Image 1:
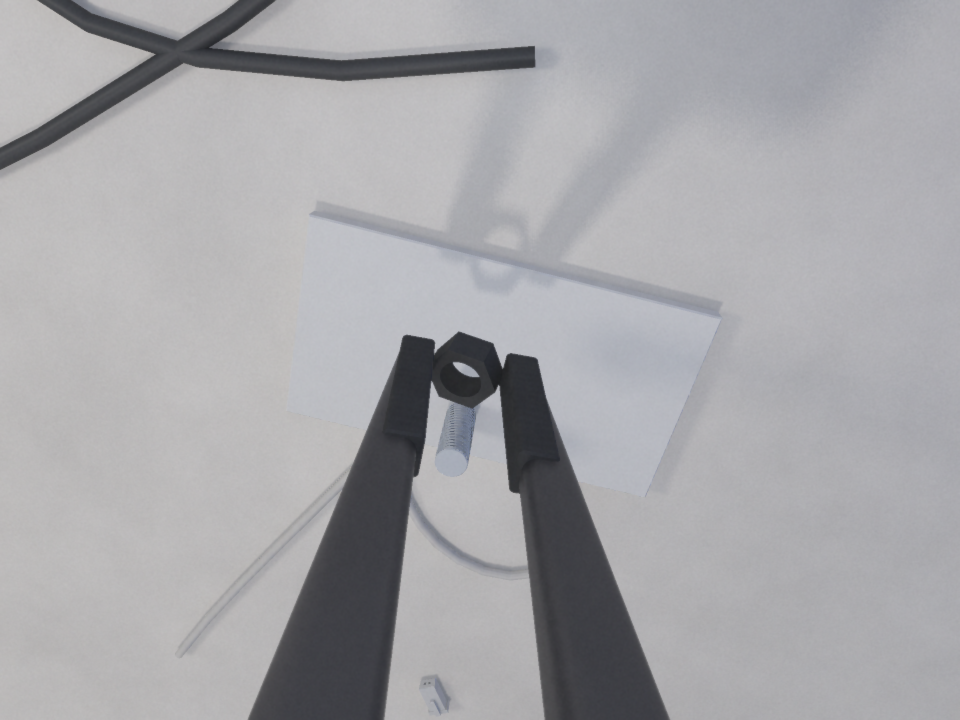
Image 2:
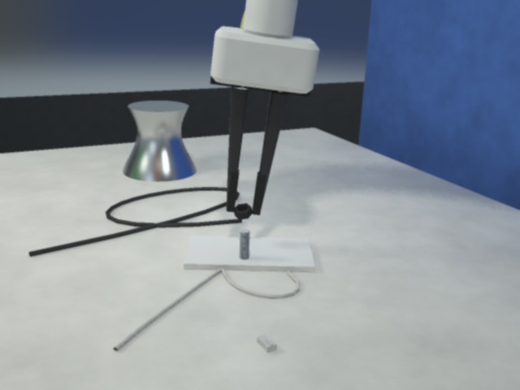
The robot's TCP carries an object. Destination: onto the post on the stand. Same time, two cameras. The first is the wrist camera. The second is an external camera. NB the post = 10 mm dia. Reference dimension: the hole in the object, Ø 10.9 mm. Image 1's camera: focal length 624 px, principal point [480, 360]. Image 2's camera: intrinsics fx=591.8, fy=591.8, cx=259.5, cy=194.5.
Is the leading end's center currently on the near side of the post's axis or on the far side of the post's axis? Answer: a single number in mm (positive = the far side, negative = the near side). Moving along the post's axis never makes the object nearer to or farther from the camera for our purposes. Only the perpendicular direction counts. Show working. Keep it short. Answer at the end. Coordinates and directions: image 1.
Image 1: leading end at [470, 360], post at [451, 463]
Image 2: leading end at [243, 214], post at [244, 230]
Let g be the gap along the axis, d the offset away from image 1's camera, and s the offset to the right in image 1
s ≈ -0.4 mm
In image 1 it looks -26.8 mm out along the axis: 0.57 g + 0.82 d = -26.8
In image 2 it looks 16.0 mm out along the axis: 0.92 g - 0.38 d + 0.01 s = 16.0
Solving: g = 3.0 mm, d = -34.8 mm
=> -34.8
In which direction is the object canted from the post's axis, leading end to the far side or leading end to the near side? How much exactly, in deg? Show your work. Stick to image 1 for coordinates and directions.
Leading end at [470, 360]
10 mm back along its center line: [458, 383]
If it were straight, that would be at [467, 377]
The difference has a component of 9.1 px to the far side
At about 3.63 px/mm, that's 9.1 / 3.63 = 2.5 mm
Its tail end leans asin(2.5 / 10) = 14° that way, so its leading end points to the near side
=> Near side, 14°
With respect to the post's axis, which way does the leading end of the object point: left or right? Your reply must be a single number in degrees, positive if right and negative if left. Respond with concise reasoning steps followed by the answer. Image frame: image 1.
Leading end at [470, 360]
10 mm back along its center line: [458, 383]
If it were straight, that would be at [467, 377]
The difference has a component of 7.5 px left
At about 4.07 px/mm, that's 7.5 / 4.07 = 1.8 mm
Its tail end leans asin(1.8 / 10) = 10° that way, so its leading end points right
=> 10
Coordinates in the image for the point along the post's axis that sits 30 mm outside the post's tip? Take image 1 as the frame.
[436, 532]
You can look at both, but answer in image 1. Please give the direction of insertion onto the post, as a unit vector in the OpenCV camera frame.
[0.07, -0.41, 0.91]
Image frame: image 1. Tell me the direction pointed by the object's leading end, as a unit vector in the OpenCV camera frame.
[0.30, -0.58, 0.76]
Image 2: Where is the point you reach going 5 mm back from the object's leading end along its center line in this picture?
[242, 210]
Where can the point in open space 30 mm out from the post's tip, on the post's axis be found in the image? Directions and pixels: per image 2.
[245, 201]
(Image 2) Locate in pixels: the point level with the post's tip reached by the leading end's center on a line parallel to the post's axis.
[243, 217]
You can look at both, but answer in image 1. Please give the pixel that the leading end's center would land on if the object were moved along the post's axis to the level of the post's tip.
[471, 355]
